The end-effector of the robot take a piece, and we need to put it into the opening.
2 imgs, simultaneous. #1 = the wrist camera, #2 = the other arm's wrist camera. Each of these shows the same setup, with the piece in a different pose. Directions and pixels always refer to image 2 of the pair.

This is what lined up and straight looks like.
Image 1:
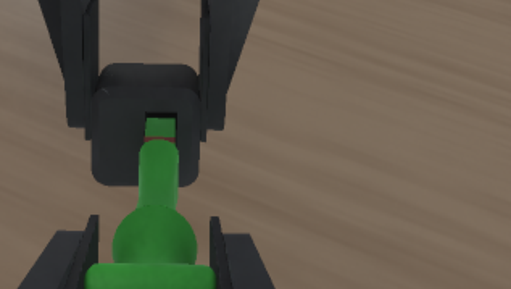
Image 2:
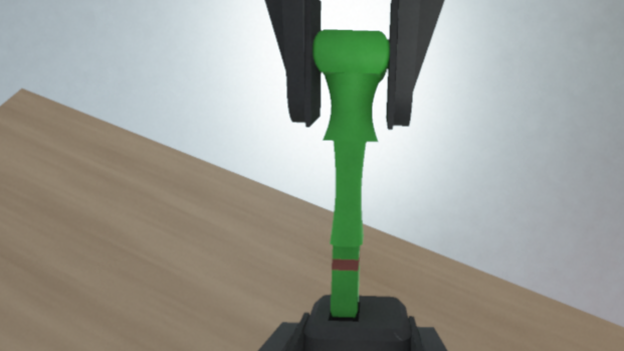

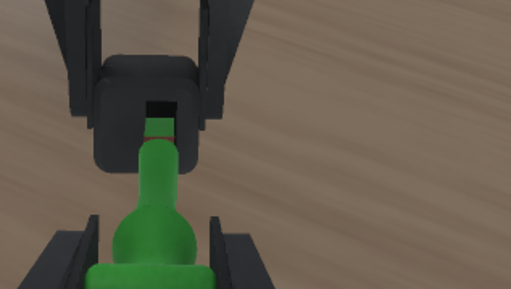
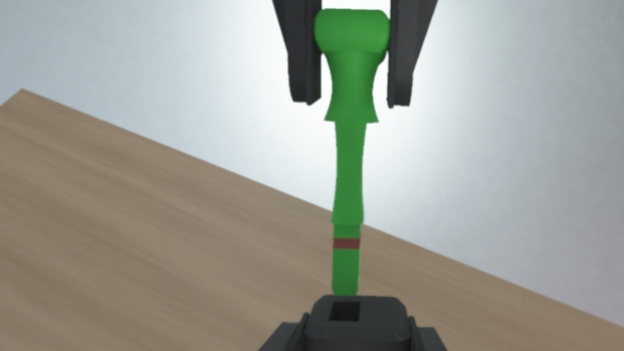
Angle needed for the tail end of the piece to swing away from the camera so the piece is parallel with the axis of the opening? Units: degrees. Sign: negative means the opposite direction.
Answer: 0

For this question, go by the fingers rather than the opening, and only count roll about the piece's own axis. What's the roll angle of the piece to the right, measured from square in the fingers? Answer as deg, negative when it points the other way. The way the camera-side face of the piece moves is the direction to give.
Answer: 0
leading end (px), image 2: x=346, y=288
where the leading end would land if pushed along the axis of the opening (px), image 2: x=345, y=309
